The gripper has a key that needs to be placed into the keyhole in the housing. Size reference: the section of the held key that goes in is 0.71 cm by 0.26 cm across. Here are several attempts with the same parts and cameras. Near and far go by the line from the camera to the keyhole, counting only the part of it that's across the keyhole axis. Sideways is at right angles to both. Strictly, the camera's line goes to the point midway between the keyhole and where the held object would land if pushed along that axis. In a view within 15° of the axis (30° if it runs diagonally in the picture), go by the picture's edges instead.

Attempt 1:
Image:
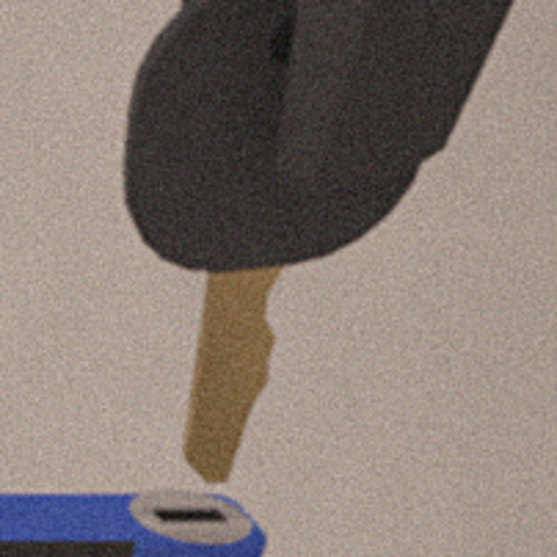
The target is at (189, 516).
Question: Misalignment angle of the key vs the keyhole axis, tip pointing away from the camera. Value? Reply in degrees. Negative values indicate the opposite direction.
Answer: +9

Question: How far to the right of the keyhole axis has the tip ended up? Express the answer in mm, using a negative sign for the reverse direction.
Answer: +1.3

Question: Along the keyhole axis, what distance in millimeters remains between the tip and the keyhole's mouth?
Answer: 4.9 mm

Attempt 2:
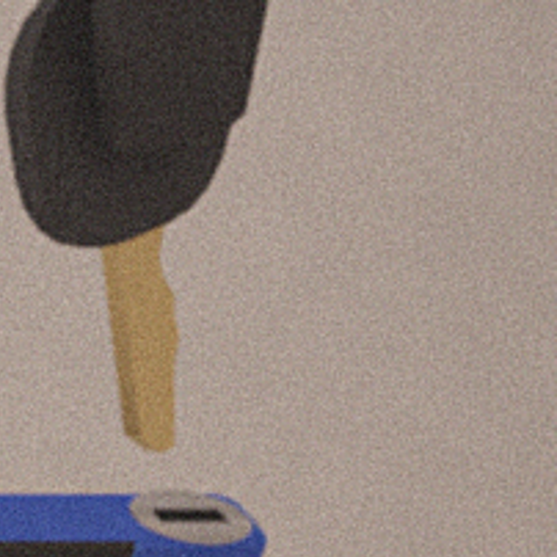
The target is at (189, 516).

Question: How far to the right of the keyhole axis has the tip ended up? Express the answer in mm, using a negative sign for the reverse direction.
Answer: -5.2

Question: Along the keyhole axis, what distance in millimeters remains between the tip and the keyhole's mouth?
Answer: 5.9 mm

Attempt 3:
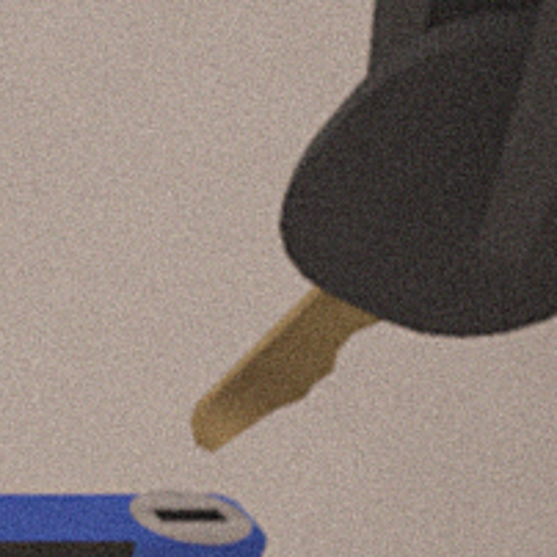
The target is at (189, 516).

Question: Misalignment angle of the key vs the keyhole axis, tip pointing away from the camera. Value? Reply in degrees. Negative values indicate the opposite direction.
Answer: +28

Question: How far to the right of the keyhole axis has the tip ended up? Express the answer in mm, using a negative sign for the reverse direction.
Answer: -0.6

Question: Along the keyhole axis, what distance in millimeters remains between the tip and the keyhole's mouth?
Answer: 8.6 mm

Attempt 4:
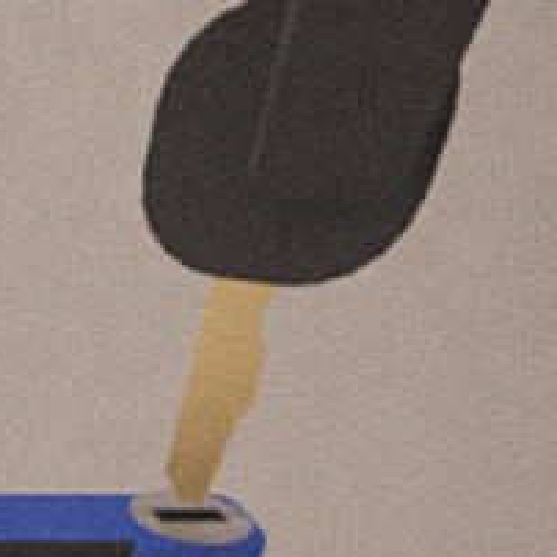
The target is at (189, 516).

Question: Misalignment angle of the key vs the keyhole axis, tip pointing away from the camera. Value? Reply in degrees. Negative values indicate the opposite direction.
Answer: -1

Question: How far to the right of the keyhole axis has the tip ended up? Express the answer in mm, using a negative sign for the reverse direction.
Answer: -0.1

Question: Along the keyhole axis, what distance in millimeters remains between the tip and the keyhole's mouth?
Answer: 2.0 mm

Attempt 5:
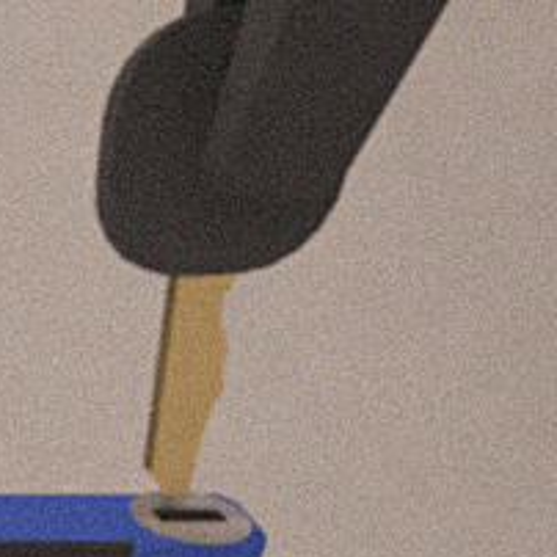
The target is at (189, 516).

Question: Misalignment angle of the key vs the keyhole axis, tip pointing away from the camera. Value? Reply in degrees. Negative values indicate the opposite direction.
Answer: -7

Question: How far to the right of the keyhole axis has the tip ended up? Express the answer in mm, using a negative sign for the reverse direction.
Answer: -2.4

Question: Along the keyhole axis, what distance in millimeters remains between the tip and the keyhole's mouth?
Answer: 0.7 mm

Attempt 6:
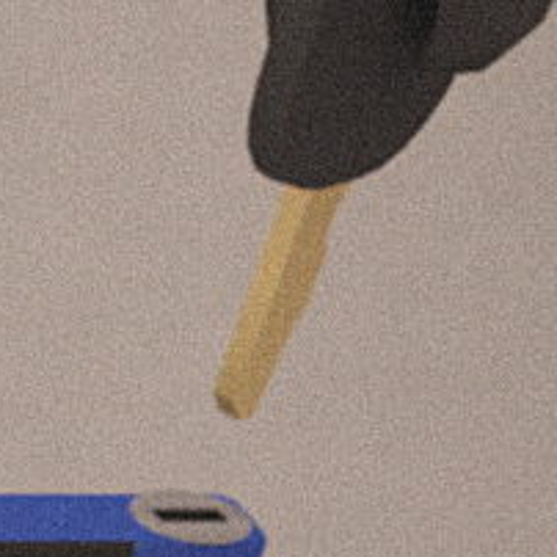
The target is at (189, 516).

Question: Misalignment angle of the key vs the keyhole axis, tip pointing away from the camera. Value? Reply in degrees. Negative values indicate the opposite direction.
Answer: +6

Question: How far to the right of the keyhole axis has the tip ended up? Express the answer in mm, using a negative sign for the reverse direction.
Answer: +1.4

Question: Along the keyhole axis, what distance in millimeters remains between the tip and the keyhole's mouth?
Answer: 12.3 mm

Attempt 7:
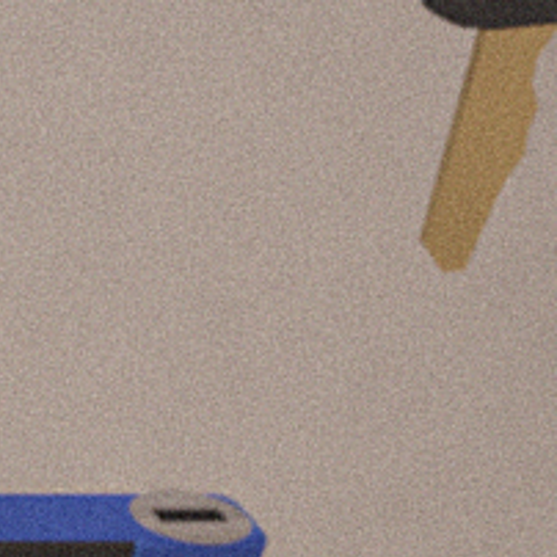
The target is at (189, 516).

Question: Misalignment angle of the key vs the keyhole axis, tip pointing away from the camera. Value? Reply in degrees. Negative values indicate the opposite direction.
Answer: +7

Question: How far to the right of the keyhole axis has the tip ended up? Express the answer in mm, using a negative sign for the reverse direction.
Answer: +16.5

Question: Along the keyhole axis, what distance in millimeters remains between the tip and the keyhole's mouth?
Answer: 23.5 mm
